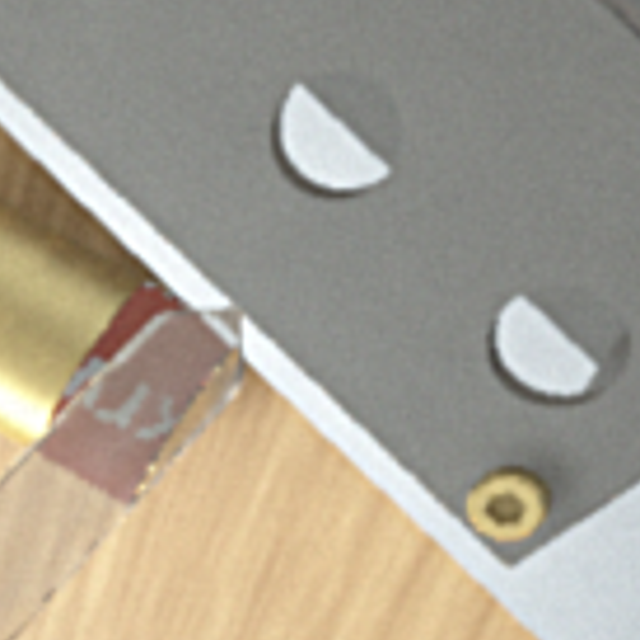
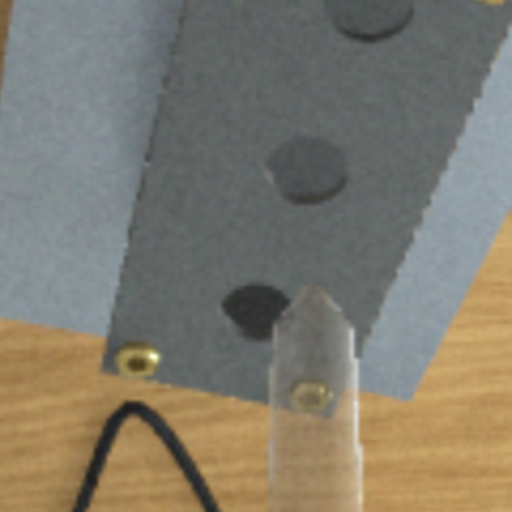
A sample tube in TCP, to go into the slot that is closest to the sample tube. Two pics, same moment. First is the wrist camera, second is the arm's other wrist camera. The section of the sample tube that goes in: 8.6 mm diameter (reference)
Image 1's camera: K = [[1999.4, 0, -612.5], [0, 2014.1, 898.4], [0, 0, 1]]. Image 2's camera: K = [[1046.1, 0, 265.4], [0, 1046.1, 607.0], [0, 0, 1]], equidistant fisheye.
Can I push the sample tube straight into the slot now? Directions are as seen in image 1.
No. Move the sample tube 3.9 mm left and 1.0 mm toward the top of the picture. Then slide it straight in.
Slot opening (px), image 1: (335, 136)
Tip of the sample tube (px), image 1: (228, 319)
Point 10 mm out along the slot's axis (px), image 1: (292, 181)
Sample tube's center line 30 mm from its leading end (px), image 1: (59, 500)
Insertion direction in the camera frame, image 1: [0.62, -0.58, 0.53]
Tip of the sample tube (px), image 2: (312, 290)
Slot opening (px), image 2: (307, 171)
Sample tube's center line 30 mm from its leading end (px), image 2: (314, 494)
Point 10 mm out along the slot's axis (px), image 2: (308, 210)
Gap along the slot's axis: 32.2 mm
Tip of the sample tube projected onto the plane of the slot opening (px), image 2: (310, 146)
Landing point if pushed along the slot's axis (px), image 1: (374, 161)
